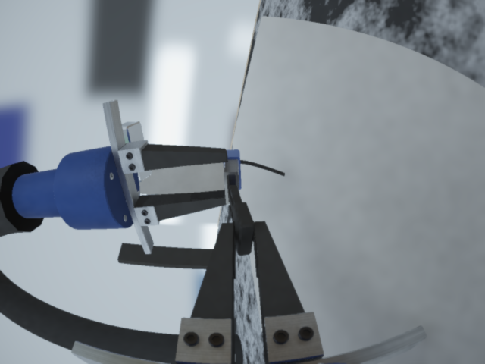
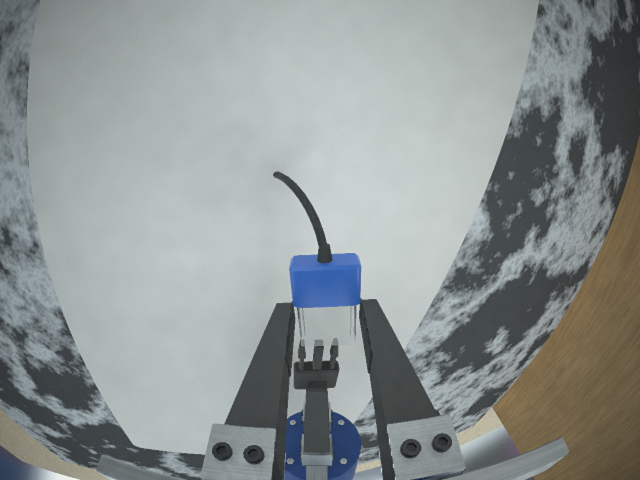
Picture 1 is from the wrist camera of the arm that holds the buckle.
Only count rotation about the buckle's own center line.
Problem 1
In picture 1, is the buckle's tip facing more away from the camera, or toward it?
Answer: away
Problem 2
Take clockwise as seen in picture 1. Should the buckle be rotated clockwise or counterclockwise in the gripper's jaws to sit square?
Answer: counterclockwise
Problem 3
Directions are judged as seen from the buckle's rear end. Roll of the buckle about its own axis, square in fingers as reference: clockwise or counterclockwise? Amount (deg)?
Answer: clockwise, 6 degrees
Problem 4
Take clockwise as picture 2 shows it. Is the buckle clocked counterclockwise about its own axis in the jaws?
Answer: yes
